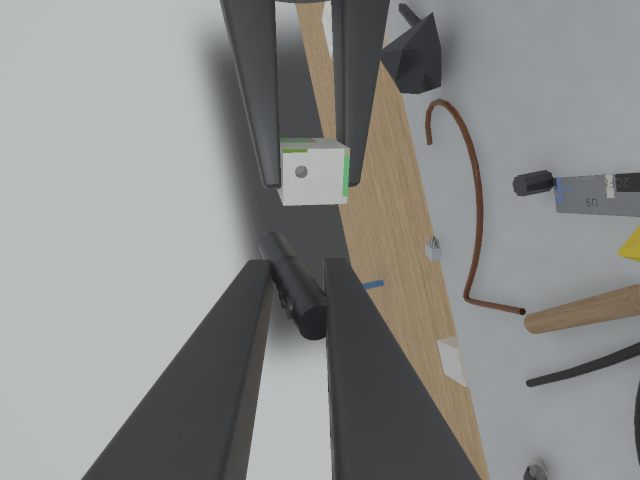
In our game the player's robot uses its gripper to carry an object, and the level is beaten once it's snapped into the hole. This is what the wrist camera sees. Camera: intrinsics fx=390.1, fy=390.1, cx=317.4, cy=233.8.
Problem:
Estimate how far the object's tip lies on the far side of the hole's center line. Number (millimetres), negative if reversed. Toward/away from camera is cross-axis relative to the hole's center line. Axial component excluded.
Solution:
11.6
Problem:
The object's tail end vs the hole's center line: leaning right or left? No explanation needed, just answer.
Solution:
right
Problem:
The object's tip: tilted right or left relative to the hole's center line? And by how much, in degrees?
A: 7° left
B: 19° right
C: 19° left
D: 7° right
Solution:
A
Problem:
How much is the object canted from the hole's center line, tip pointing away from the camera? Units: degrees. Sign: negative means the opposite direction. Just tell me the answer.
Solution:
-4
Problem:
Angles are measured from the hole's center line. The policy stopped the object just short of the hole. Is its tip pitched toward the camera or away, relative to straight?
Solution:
Its tip is pitched toward the camera.
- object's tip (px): (267,236)
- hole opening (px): (301,171)
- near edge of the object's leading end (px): (265,231)
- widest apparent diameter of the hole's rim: 13 px
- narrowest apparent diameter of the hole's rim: 12 px
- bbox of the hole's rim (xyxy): [295, 165, 307, 178]
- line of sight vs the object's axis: 25°
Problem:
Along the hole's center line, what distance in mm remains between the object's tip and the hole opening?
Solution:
Hard to tell when looking along the axis: probably 15 to 31 mm. A side view would help.
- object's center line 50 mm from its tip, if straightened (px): (284,317)
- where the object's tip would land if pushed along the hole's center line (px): (264,218)
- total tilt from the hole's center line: 8°
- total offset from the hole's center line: 23.0 mm
